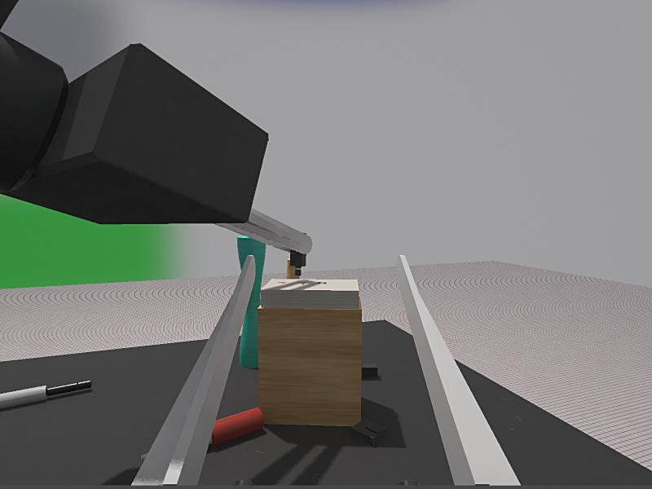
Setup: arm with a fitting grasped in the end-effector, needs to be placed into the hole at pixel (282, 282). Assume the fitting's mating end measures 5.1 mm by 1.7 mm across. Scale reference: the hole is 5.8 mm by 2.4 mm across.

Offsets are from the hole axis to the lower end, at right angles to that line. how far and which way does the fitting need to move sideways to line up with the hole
11.7 mm left
